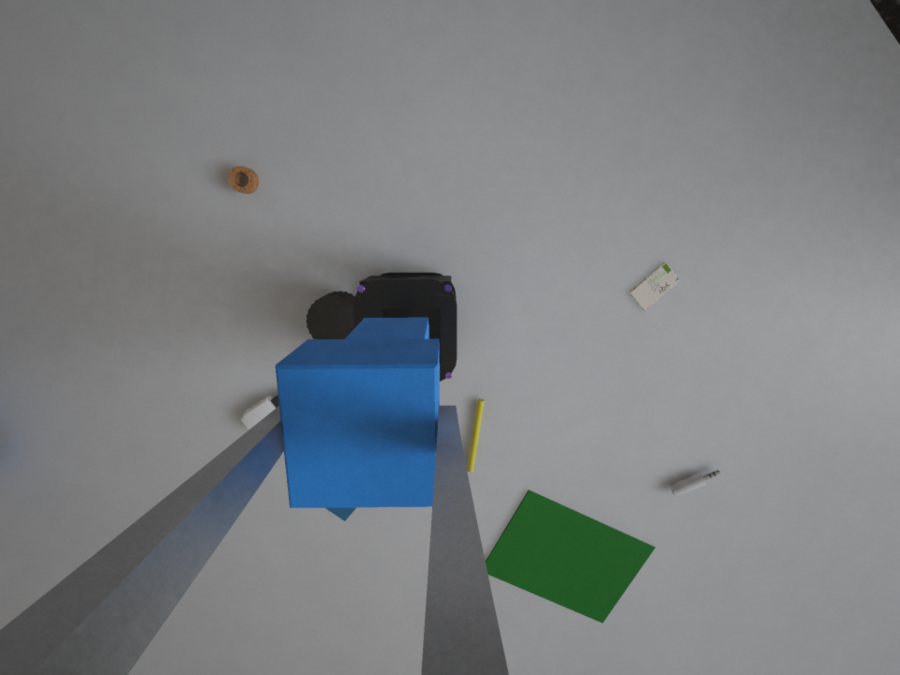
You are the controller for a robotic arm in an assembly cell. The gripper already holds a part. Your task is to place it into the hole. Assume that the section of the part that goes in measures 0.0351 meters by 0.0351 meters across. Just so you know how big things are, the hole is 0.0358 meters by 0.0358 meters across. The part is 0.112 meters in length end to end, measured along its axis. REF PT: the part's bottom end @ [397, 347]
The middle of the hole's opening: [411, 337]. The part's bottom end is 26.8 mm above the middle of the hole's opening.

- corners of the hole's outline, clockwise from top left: [381, 308], [440, 308], [440, 364], [383, 365]
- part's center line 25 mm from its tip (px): [392, 360]
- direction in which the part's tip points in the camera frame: [-0.01, -0.24, 0.97]
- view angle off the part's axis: 16.3°
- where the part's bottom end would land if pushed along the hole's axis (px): [402, 337]
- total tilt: 0.7°
